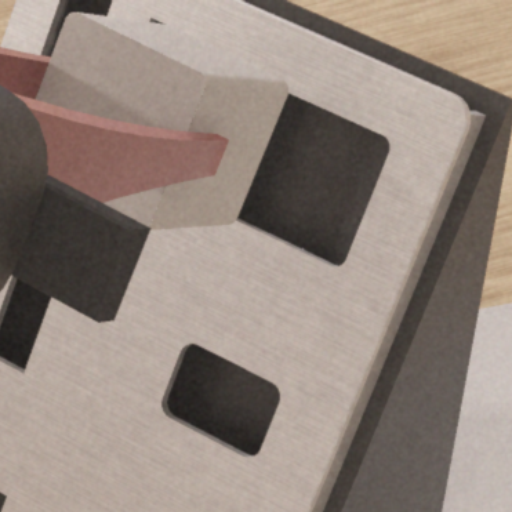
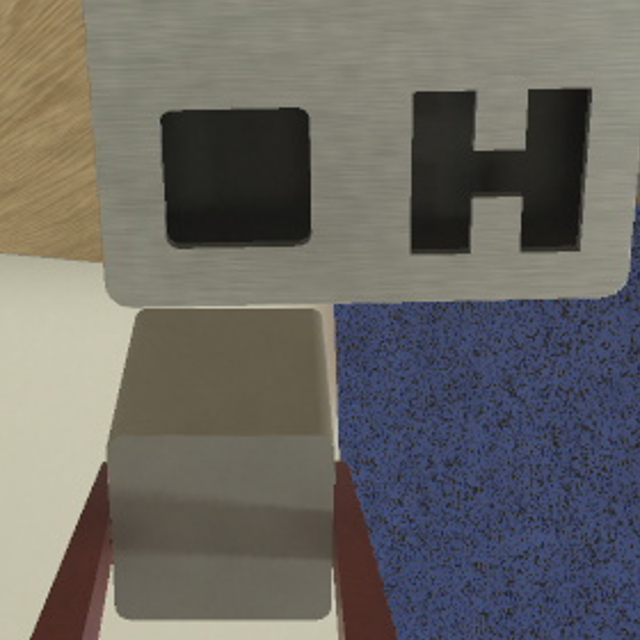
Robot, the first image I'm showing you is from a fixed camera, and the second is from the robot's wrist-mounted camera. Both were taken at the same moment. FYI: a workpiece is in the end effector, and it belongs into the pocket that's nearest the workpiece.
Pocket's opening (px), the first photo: (307, 178)
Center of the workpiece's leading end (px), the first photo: (197, 124)
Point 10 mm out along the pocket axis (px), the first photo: (292, 178)
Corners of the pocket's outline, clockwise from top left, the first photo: (273, 85), (394, 140), (341, 271), (223, 214)
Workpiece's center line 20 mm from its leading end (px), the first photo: (156, 123)
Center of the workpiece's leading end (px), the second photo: (229, 390)
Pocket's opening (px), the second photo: (236, 179)
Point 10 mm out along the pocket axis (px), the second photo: (235, 194)
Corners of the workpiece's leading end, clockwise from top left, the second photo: (134, 308), (323, 308), (320, 468), (141, 468)
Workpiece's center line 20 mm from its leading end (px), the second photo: (226, 450)
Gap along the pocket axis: 76 mm
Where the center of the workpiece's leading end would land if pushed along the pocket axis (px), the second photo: (238, 230)
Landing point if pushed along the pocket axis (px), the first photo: (325, 129)
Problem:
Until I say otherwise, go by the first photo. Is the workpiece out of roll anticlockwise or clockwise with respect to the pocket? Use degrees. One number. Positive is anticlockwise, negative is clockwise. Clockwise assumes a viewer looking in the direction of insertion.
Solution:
-1
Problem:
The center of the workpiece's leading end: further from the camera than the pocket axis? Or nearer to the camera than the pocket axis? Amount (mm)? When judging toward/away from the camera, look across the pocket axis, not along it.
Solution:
5 mm nearer
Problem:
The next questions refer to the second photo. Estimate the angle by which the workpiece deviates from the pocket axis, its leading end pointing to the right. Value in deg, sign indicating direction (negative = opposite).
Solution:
0
